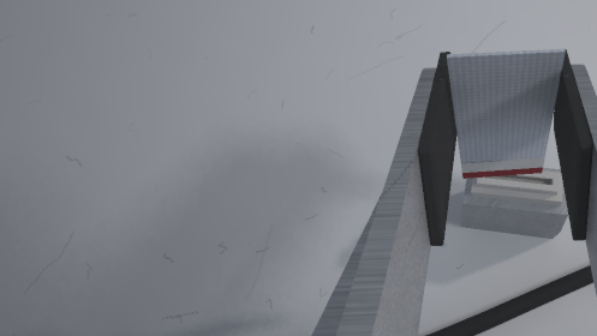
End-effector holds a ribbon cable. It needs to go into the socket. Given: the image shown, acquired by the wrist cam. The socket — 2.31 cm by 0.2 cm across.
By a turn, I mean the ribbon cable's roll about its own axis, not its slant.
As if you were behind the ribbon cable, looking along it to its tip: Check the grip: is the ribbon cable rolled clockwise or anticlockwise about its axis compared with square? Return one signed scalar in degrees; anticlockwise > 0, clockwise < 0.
3
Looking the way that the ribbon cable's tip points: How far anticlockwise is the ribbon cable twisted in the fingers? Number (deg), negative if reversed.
3
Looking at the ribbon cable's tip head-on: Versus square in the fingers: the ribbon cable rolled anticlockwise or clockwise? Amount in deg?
3 deg clockwise
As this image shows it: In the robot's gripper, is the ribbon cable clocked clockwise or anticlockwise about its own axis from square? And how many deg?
3 deg anticlockwise
